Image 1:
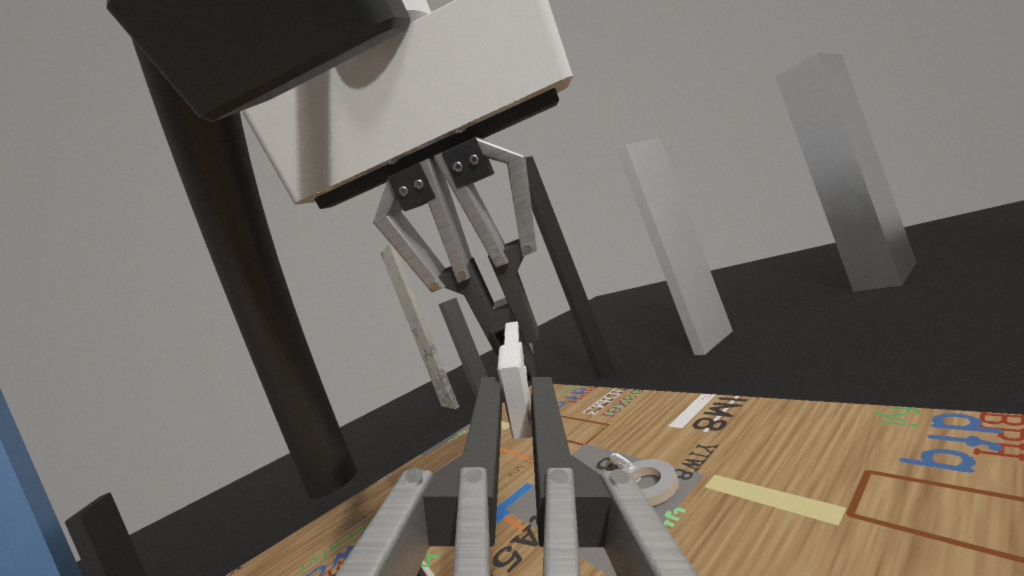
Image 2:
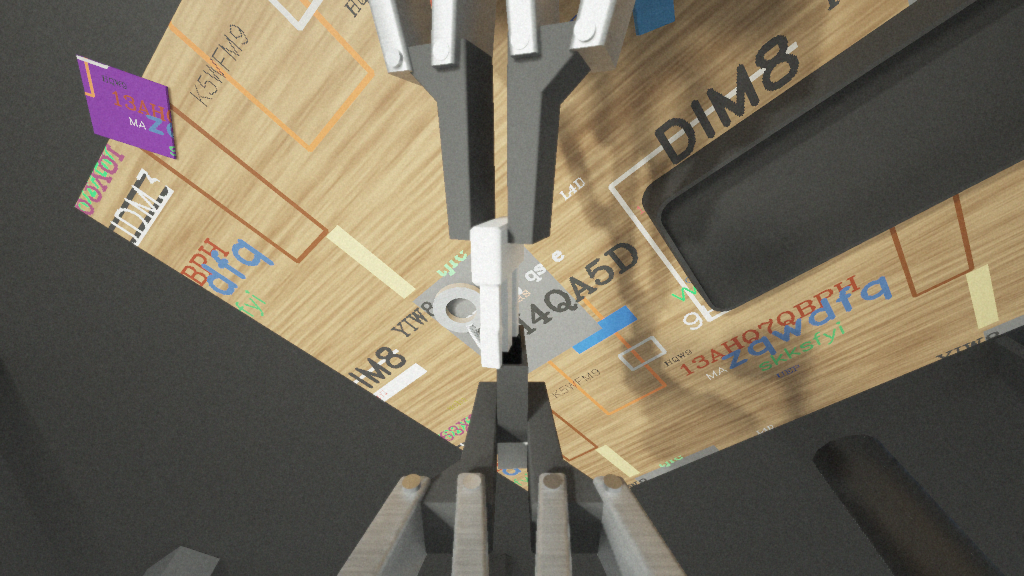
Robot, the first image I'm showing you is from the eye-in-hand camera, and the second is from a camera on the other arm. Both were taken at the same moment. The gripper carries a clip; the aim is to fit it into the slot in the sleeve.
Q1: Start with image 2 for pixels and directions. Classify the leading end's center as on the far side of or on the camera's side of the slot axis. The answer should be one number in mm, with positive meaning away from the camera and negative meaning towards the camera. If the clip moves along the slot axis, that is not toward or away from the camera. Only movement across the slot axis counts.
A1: -4.5
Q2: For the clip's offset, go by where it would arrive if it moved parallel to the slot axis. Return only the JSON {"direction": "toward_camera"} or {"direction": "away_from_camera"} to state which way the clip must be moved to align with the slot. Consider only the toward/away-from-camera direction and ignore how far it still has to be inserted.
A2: {"direction": "away_from_camera"}
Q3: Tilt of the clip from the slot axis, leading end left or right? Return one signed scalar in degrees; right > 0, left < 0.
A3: 0
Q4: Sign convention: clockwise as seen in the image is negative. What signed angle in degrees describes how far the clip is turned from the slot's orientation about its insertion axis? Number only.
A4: -14
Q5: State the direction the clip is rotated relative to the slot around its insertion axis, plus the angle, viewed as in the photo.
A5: clockwise, 14°
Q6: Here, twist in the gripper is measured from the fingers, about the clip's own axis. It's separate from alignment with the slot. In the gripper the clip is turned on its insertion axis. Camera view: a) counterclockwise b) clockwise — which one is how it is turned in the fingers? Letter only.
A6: a
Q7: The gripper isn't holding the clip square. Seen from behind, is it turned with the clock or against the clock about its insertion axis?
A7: It's turned against the clock.
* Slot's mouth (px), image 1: (513, 357)
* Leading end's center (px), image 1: (516, 347)
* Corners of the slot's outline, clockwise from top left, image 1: (494, 333), (506, 328), (531, 380), (519, 385)
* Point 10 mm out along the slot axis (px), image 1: (513, 369)
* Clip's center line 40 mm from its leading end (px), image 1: (516, 400)
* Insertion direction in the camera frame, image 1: [0.01, -0.35, 0.94]
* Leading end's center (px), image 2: (501, 348)
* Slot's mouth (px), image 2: (511, 342)
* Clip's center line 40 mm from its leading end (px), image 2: (500, 228)
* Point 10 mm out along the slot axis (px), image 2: (511, 315)
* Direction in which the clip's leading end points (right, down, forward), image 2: [0.00, 0.96, 0.28]
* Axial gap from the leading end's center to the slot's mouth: 0.1 mm
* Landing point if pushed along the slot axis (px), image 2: (501, 348)
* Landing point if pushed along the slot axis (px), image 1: (516, 347)
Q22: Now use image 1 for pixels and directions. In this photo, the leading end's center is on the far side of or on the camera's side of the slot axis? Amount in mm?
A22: Camera's side, 5.5 mm
